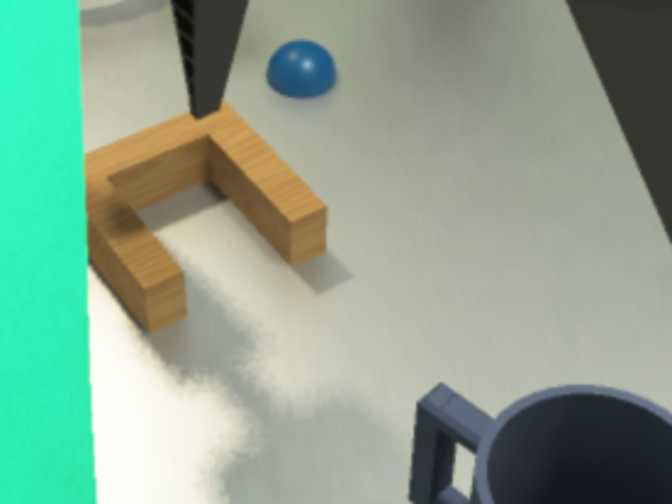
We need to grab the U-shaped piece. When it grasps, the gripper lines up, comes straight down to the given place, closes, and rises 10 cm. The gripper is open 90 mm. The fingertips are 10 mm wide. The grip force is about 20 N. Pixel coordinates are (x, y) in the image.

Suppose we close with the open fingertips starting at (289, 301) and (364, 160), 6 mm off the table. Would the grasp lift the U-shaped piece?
No.
